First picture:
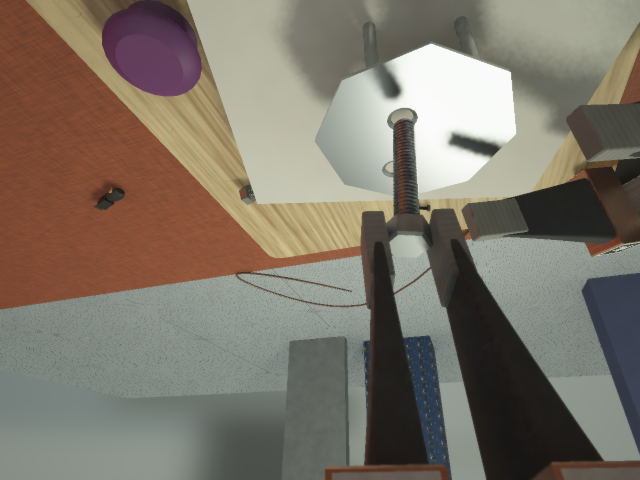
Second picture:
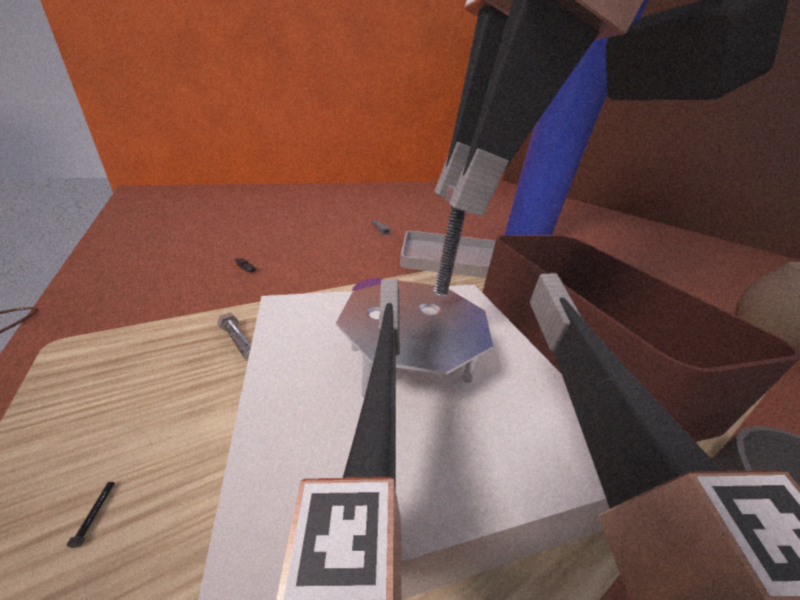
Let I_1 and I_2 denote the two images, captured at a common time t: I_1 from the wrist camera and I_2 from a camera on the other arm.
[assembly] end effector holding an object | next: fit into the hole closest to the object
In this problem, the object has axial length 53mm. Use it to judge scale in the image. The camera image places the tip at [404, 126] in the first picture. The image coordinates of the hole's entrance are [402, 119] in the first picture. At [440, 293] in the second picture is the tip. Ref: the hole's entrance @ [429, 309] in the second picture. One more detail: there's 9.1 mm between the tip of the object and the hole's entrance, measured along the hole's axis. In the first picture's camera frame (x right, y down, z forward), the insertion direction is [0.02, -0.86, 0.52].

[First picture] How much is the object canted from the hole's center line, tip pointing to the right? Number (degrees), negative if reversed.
3.8

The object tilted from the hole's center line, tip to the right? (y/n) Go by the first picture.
Yes

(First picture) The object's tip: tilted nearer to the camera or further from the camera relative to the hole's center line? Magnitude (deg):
5.4° further

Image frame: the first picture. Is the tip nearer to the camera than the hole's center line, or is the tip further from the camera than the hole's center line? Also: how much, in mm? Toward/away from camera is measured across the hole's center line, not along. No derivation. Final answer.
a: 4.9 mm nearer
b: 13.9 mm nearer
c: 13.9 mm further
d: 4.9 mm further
a

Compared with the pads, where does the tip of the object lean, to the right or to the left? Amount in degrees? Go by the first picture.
6.8° right

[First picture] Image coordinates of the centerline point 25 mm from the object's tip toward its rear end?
[405, 176]

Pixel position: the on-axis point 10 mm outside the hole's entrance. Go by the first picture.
[404, 138]

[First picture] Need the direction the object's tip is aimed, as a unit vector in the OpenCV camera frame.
[0.11, -0.81, 0.57]

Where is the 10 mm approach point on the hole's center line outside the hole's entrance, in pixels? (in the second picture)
[432, 292]

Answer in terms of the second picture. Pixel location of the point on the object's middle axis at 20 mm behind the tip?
[448, 256]

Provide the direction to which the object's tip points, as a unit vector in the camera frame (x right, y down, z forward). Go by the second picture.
[-0.14, 0.90, 0.42]

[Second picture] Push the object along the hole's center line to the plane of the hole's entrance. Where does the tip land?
[437, 307]

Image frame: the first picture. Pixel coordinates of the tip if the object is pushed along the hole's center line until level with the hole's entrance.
[401, 109]

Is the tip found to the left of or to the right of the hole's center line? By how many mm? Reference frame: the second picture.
4.0 mm right

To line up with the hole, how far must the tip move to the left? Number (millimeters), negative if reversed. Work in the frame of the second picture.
4.0
